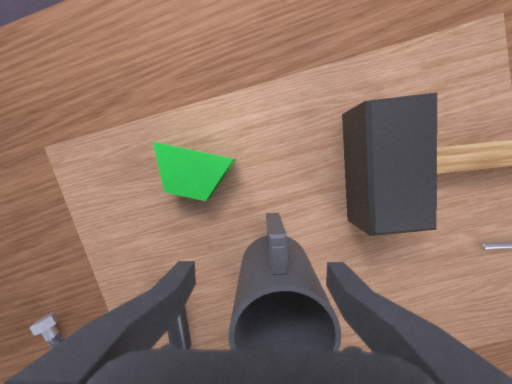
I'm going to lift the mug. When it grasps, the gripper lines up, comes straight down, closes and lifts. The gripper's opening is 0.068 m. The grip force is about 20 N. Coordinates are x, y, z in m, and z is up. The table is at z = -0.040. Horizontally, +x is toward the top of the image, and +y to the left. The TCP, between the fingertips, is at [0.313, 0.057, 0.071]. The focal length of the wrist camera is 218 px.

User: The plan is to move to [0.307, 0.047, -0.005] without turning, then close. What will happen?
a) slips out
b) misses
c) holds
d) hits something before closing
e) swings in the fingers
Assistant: c
